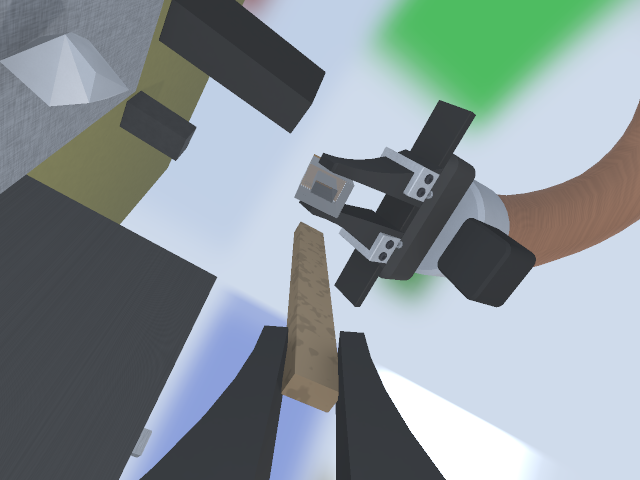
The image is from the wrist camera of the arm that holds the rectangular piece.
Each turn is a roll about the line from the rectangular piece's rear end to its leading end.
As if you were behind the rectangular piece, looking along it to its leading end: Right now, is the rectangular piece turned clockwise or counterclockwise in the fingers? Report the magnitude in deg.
clockwise, 26°

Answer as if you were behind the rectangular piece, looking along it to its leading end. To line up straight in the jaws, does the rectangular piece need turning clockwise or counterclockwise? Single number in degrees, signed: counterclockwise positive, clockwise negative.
26

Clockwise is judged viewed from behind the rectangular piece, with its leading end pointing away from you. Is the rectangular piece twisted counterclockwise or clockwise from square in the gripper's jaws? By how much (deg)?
clockwise, 26°

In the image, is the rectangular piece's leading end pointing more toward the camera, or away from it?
away

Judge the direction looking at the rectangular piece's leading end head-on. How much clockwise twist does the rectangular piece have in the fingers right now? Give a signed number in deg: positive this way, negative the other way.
-26
